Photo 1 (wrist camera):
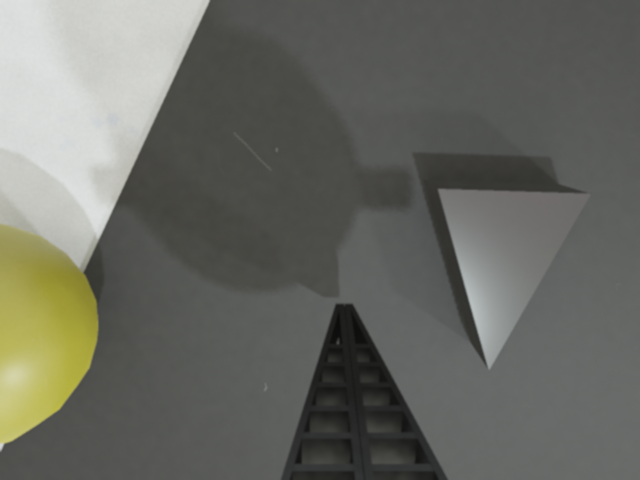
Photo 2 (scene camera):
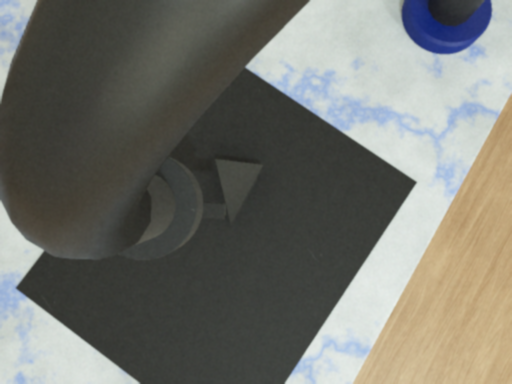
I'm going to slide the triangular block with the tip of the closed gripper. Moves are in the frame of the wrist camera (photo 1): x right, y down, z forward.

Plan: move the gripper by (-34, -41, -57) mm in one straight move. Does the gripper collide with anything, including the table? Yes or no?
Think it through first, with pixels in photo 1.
Path of the gripper's tip: (343, 317) to (203, 177)
Height above the table: 16 mm to 59 mm
Nothing is in the way.
Answer: No
